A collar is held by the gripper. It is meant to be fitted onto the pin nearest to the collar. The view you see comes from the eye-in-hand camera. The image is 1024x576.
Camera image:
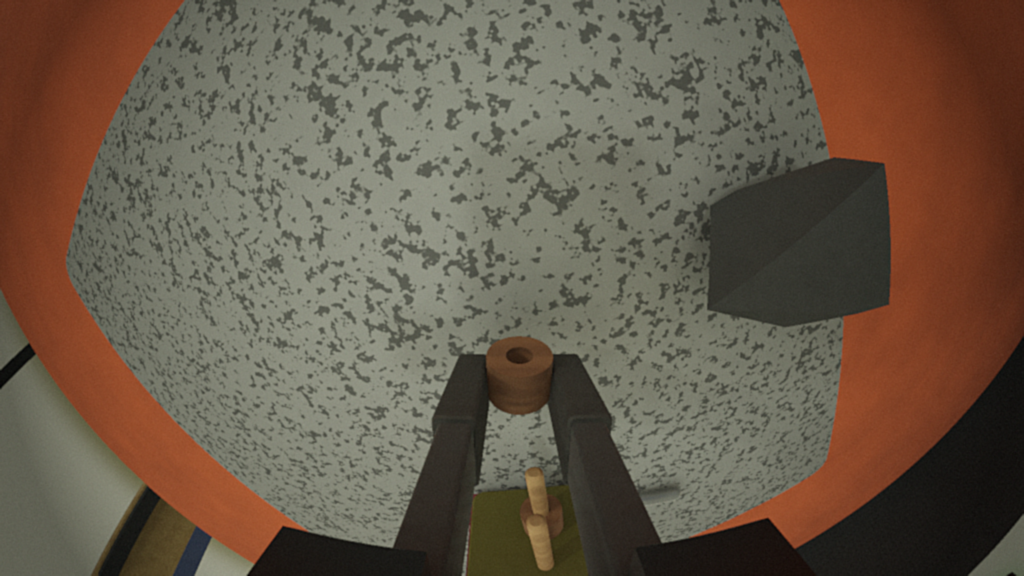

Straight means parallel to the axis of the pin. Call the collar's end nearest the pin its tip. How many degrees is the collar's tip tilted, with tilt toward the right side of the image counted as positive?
-8°
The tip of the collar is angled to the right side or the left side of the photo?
It is angled to the left side.
